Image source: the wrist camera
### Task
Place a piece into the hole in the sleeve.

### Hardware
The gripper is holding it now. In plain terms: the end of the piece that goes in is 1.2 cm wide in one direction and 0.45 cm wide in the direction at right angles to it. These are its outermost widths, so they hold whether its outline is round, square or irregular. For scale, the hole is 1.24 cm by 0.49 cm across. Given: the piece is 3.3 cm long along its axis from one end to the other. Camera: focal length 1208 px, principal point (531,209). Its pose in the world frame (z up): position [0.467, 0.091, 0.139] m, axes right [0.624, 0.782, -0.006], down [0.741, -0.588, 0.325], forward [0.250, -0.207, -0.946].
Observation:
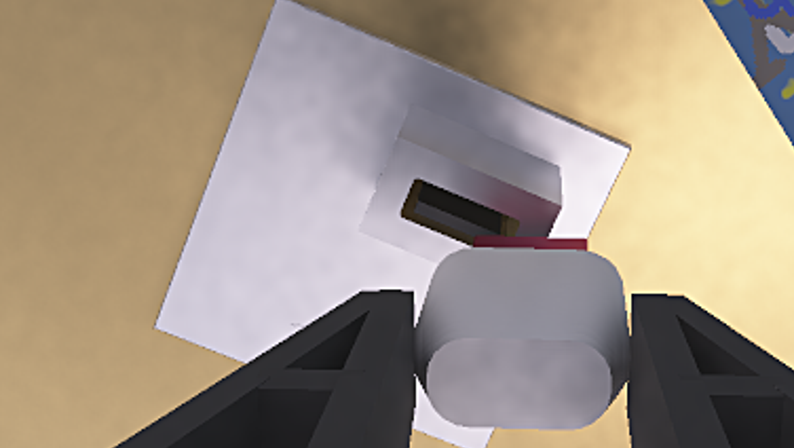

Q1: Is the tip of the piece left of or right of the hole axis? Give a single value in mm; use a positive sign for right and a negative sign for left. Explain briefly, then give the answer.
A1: Tip at (530,256), hole at (459,218)
Gap along the axis ≈ 2.9 mm
Pushed straight in, it lands at (531,246)
Its miss has a component of 73.6 px right
Scale that way ≈ 9.26 px/mm
Offset = 73.6 / 9.26 = 7.9 mm
=> 7.9
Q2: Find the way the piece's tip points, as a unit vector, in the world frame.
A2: [0.05, -0.01, -1.00]
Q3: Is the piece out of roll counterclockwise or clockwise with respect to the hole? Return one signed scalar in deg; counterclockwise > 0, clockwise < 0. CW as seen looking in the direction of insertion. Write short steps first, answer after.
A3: Across its tip, its midline runs from (474,254) to (587,257)
Matched to the hole, that would run from (479,234) to (582,278)
So it's rolled about 23° counterclockwise
=> 23
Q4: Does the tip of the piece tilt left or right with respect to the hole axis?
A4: right
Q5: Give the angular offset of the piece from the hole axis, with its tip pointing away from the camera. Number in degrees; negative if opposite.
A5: 3
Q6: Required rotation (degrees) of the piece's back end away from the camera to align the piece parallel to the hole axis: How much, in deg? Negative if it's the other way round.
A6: 3
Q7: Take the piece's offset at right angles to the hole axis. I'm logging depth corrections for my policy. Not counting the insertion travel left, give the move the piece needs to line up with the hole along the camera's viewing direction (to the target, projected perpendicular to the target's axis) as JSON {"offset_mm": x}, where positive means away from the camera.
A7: {"offset_mm": -2.4}
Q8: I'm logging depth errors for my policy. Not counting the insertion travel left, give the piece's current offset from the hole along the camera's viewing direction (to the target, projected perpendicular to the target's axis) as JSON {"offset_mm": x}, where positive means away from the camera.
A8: {"offset_mm": 2.4}
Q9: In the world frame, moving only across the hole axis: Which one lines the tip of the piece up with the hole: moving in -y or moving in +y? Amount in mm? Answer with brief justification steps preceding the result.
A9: Move right ≈ -7.9 mm, along [0.70, 0.71, 0.00]
Move away from the camera ≈ -2.4 mm, along [0.71, -0.70, 0.00]
y: -7.9 × 0.71 + -2.4 × -0.7 = -3.9 mm
=> -y, 3.9 mm
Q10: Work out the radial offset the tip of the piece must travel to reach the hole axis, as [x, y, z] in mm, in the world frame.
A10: [-7.3, -4.0, 0.0]
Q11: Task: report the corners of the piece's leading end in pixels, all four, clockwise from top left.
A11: (474,234), (588,237), (586,277), (474,274)
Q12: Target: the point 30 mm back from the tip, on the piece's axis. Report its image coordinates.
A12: (520,370)
